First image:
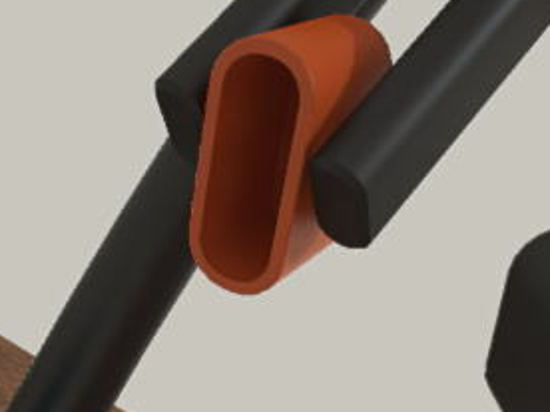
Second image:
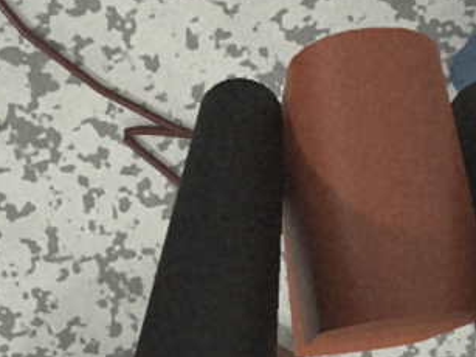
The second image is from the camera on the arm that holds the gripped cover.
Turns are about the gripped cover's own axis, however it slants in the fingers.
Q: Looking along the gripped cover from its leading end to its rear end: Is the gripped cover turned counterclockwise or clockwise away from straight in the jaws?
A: Counterclockwise

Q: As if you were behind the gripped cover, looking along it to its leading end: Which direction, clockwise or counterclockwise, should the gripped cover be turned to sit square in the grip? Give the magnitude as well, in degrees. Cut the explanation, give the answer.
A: Counterclockwise, 5.8°

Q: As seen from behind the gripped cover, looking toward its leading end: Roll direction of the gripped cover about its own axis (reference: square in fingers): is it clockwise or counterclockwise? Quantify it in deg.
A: Clockwise, 5.8°
